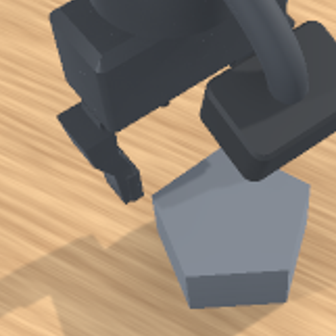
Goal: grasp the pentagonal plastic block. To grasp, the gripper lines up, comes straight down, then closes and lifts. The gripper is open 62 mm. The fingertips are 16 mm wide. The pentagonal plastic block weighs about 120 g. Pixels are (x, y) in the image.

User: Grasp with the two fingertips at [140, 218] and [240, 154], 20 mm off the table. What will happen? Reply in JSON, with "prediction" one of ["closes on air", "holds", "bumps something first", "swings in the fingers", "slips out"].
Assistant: {"prediction": "holds"}
